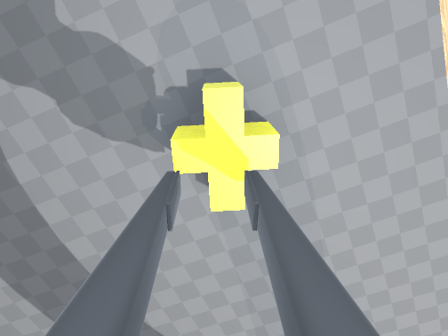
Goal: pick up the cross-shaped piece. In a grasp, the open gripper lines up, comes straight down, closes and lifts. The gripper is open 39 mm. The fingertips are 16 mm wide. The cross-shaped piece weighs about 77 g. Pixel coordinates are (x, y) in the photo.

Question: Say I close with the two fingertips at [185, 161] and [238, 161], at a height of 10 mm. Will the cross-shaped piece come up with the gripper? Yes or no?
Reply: No
